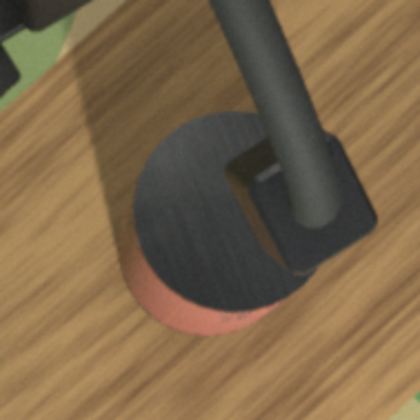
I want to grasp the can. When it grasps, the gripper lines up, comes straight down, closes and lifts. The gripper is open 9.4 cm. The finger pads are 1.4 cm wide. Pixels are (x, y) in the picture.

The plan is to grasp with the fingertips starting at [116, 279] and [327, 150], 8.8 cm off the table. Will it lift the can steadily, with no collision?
Yes.
